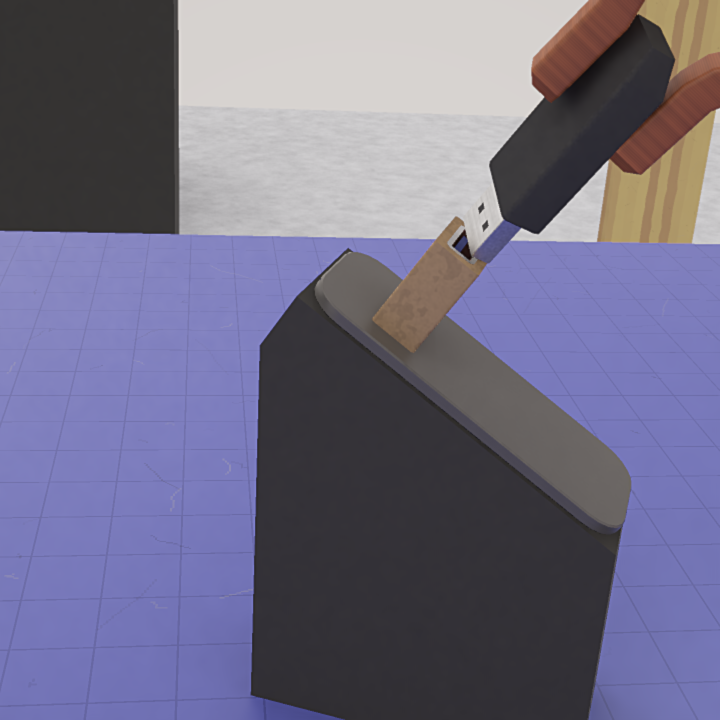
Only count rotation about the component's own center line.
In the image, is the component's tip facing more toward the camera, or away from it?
away
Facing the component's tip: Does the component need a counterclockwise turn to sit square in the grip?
yes
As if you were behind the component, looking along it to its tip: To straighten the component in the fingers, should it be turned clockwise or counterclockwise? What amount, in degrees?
23° clockwise
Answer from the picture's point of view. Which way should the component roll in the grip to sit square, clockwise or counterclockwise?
clockwise
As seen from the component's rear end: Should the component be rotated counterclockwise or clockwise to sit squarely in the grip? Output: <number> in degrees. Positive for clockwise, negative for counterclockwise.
23
